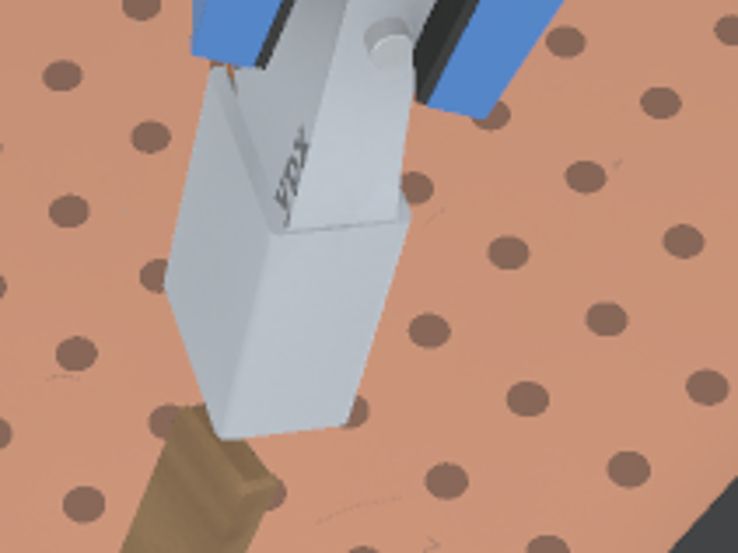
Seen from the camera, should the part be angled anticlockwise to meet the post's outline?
Yes
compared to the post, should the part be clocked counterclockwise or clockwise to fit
counterclockwise
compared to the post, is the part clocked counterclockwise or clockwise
clockwise
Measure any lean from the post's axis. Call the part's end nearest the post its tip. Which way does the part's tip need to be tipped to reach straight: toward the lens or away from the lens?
Toward the lens, by 7°.
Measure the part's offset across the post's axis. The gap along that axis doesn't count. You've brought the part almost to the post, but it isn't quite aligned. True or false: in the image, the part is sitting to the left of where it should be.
True
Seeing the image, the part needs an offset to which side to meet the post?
The right
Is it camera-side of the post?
No.
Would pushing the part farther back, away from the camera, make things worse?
Yes
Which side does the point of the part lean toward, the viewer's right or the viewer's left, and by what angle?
The viewer's right, 6°
